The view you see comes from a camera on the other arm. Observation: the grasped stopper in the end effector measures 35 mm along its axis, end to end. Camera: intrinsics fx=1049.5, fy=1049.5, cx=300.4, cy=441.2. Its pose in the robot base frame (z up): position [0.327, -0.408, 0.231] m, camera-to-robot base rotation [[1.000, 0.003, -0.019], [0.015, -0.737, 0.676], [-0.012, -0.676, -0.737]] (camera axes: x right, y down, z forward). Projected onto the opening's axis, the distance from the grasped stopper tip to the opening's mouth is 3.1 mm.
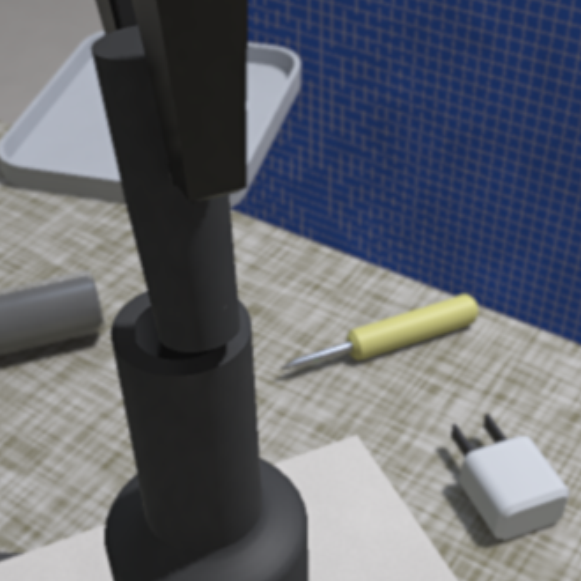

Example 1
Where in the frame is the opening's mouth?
(181, 327)
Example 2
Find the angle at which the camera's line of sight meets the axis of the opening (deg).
49°
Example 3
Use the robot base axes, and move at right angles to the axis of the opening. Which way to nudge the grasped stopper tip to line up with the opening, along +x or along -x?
-x
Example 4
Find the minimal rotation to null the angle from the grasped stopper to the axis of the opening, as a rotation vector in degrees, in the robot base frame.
[10, 4, 0]
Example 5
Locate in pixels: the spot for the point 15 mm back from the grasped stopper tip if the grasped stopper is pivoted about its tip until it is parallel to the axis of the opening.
(188, 228)
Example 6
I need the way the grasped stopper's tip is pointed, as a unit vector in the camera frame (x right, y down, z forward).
[0.09, 0.79, 0.61]
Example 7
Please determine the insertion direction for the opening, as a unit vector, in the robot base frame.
[0.00, 0.00, -1.00]
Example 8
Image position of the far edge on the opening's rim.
(177, 296)
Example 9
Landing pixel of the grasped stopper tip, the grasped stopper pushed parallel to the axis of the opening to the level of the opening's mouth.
(201, 348)
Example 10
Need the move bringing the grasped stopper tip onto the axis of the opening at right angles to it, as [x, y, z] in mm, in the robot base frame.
[-2.9, 4.0, 0.0]
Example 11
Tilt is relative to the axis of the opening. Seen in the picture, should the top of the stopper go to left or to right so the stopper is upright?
right
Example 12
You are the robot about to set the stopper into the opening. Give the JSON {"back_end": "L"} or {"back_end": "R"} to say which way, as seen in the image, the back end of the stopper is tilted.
{"back_end": "L"}
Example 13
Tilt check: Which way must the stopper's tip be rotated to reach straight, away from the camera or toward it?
The tip must be rotated 11° away from the camera.
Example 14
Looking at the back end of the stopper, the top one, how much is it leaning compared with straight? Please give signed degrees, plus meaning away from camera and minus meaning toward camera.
+11°
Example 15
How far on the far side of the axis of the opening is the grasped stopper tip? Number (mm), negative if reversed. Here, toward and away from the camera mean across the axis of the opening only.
-4.4
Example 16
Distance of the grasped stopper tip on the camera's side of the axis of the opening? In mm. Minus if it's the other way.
4.4
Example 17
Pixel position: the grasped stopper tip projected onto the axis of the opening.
(178, 308)
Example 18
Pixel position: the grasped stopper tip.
(199, 329)
